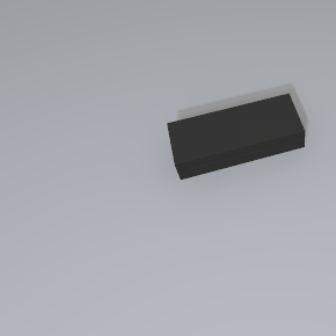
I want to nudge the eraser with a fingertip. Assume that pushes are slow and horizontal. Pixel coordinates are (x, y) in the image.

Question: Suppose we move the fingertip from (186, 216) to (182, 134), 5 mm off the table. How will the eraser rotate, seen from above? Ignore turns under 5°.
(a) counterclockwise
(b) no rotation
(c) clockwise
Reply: c
